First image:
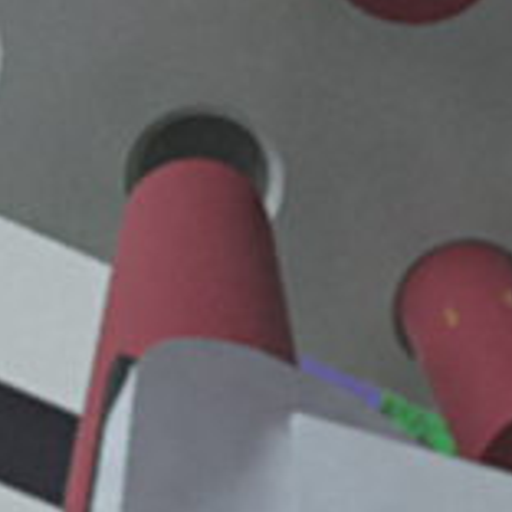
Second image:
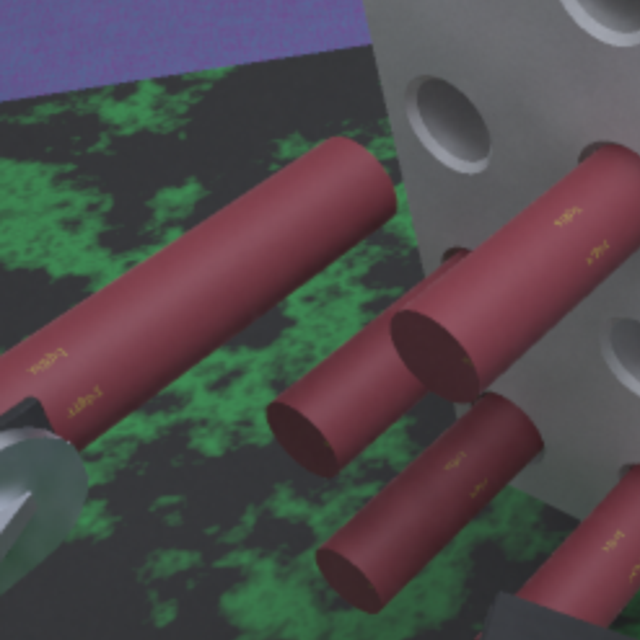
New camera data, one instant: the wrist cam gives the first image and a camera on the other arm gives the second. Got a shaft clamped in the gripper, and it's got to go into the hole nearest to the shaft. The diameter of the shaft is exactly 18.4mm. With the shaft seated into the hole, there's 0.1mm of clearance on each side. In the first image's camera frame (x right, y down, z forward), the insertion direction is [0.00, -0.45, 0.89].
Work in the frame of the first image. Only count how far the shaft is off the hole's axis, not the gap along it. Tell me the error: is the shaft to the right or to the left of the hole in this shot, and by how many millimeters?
To the left, 1.1 millimeters
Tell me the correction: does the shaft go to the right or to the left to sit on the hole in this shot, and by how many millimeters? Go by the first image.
To the right, 1.1 millimeters
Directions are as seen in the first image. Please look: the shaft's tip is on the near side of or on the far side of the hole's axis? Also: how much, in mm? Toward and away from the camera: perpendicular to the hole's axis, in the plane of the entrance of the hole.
0.4 mm to the far side
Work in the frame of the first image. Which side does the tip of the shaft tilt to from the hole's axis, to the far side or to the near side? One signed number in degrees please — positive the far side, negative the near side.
0
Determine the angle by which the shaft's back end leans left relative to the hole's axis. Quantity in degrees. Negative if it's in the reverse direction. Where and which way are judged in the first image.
0
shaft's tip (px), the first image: (195, 233)
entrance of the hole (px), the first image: (203, 181)
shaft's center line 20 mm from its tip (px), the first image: (195, 291)
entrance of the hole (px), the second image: (447, 125)
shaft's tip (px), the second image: (359, 180)
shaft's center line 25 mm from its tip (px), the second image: (251, 255)
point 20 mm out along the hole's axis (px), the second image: (372, 178)
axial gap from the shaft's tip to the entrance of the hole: 22.3 mm
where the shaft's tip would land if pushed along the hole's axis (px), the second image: (444, 120)
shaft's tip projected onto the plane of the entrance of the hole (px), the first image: (195, 184)
